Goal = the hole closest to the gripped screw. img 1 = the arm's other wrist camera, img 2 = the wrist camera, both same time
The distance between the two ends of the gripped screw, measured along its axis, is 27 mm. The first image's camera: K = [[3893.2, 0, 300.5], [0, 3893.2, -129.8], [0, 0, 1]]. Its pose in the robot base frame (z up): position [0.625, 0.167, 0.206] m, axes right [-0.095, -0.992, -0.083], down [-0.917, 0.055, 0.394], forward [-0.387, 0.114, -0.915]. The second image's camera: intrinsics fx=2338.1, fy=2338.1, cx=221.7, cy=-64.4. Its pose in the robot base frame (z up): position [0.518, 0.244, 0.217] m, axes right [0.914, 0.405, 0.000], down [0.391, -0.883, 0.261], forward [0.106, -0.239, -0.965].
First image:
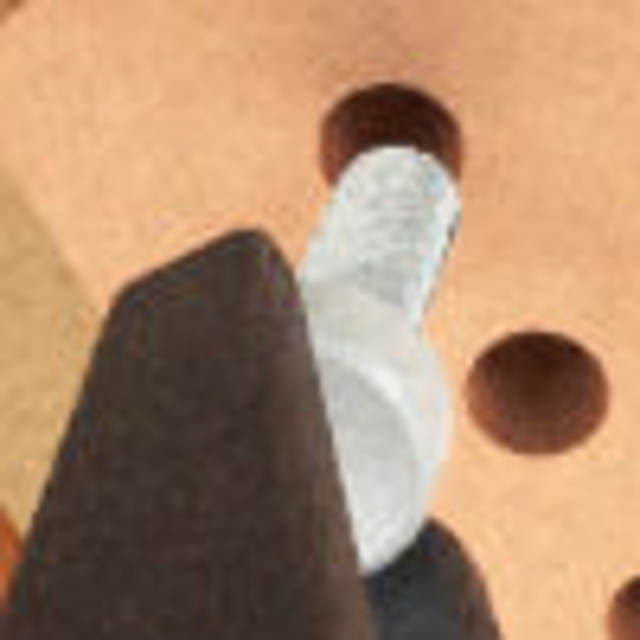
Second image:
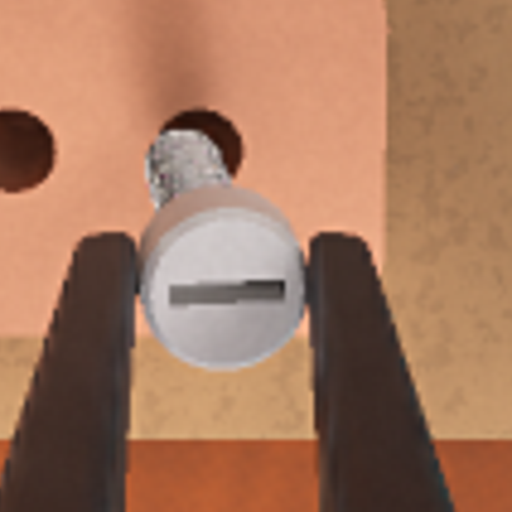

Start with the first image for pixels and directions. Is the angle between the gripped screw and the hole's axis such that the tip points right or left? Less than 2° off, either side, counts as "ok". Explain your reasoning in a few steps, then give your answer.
Tip at (398, 204)
10 mm back along its center line: (362, 292)
If it were straight, that would be at (384, 312)
The difference has a component of 24.6 px left
At about 22.87 px/mm, that's 24.6 / 22.87 = 1.1 mm
Its tail end leans asin(1.1 / 10) = 6° that way, so its tip points right
=> right

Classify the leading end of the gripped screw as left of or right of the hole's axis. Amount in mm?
0.7 mm right

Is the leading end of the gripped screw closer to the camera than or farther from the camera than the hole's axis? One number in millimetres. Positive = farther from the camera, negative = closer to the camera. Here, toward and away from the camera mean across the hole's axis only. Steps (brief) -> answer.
The first image: tip at (398, 204), hole at (390, 150)
The second image: tip at (181, 164), hole at (199, 151)
Let g be the gap along the axis, d the offset away from the first image's camera, and s the offset to the right in the first image
s ≈ 0.7 mm
In the first image it looks 2.4 mm out along the axis: 0.46 g + 0.89 d = 2.4
In the second image it looks 1.0 mm out along the axis: 0.35 g - 0.52 d + 0.78 s = 1.0
Solving: g = 3.0 mm, d = 1.1 mm
=> 1.1

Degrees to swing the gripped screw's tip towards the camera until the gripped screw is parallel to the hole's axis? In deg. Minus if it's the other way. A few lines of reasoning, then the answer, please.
If it were straight, the gripped screw would be seen about 28° from end-on
It's seen about 24° from end-on
Its tail end leans 28 - 24 = 4° closer to the camera, so its tip points farther from the camera
=> 4
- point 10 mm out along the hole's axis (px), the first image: (376, 254)
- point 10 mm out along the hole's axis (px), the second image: (197, 198)
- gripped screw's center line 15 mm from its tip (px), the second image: (205, 230)
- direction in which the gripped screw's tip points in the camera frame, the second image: [-0.13, -0.22, 0.97]
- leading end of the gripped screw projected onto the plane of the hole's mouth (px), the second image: (182, 150)
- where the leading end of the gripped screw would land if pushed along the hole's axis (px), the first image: (402, 173)

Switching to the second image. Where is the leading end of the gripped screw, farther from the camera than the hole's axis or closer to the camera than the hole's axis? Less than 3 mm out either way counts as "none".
none
